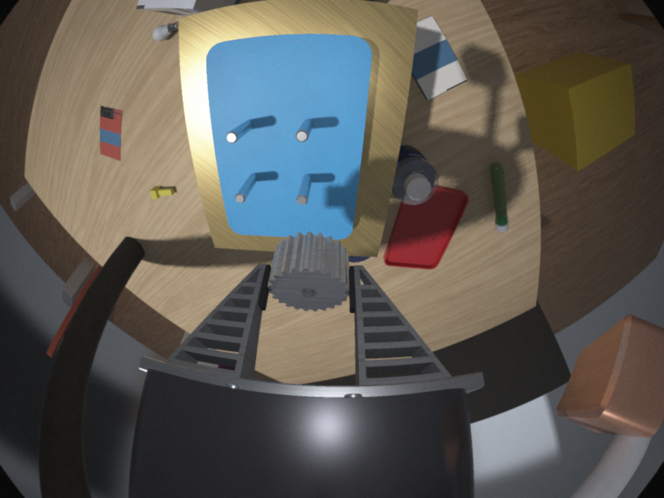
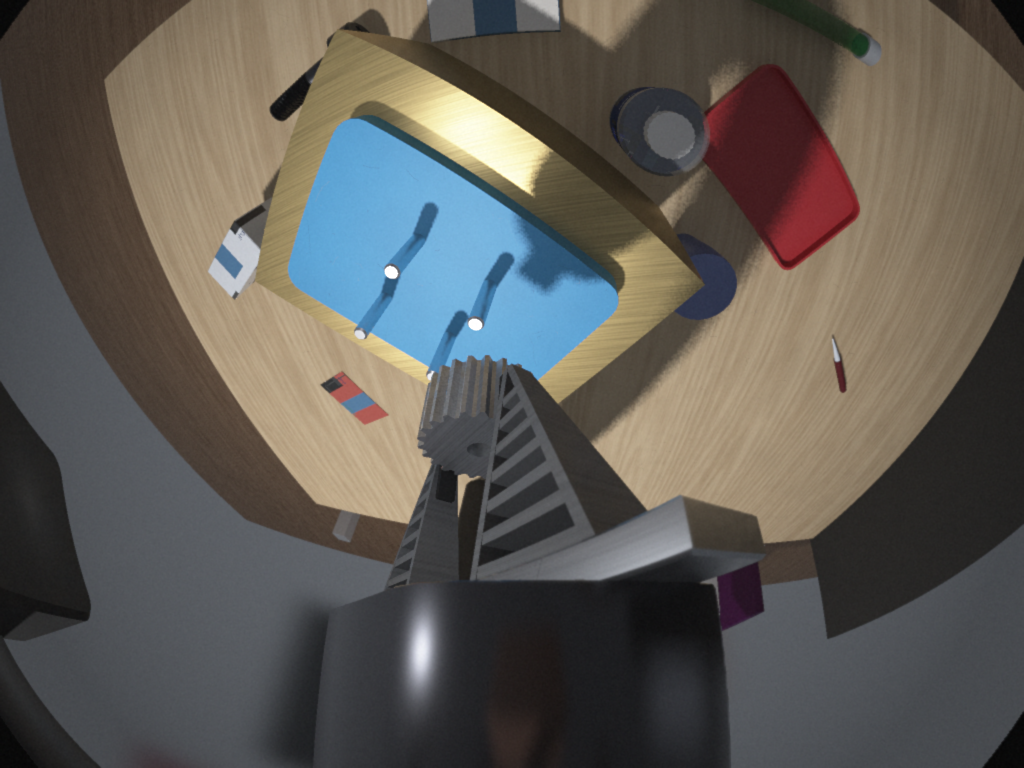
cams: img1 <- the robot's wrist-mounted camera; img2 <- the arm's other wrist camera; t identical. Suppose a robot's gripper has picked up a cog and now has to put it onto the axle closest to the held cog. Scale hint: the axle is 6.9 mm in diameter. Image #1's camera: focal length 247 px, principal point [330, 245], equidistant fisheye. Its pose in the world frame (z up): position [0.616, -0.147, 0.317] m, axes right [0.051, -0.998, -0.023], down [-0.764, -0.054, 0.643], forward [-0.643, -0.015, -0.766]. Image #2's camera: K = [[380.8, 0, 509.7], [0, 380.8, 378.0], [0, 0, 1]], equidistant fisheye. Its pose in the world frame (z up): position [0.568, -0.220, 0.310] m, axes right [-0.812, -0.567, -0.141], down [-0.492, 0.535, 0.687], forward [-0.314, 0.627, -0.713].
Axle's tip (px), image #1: [302, 200]
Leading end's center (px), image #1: [311, 257]
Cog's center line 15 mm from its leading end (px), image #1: [309, 284]
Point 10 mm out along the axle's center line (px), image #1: [299, 209]
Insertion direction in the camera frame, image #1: [0.02, -0.64, 0.77]
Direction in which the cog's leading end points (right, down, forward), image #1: [0.02, -0.74, 0.67]
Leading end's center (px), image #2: [484, 396]
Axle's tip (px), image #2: [475, 324]
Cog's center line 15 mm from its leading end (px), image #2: [481, 436]
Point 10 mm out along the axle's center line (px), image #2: [469, 340]
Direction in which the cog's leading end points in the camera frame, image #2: [0.02, -0.74, 0.67]
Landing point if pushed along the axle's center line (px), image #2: [504, 320]
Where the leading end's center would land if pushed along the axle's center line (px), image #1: [317, 212]
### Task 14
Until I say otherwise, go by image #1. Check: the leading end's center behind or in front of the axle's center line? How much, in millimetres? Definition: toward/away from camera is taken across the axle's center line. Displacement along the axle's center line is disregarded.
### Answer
Behind, 6.5 mm
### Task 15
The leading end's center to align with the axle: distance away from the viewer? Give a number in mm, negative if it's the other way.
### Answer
-6.5
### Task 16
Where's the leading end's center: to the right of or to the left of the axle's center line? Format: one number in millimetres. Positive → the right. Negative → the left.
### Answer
+10.2
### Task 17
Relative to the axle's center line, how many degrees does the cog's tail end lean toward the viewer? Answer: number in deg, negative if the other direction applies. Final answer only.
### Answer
-8
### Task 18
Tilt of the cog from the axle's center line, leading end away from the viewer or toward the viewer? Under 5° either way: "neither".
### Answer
Toward
